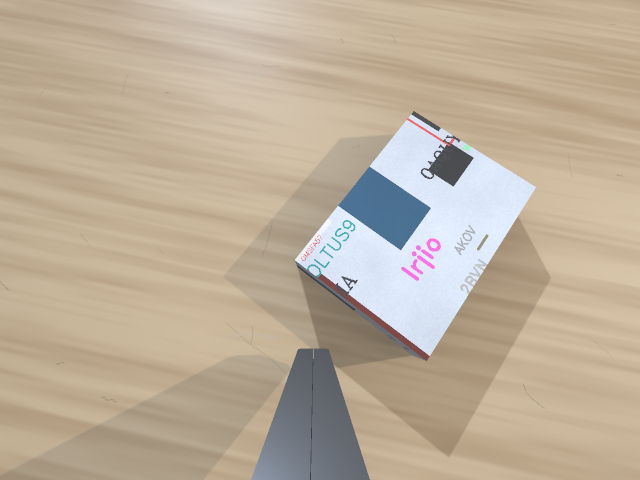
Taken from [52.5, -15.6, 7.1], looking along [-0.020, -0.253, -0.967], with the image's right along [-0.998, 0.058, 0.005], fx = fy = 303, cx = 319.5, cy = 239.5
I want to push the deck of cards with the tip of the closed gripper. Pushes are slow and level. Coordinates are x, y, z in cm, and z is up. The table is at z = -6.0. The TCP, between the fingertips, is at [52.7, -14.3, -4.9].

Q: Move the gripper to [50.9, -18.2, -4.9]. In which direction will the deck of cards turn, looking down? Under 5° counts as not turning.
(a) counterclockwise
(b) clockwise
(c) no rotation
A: b

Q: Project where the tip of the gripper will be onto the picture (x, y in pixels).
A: [352, 250]

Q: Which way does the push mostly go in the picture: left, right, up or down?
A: up
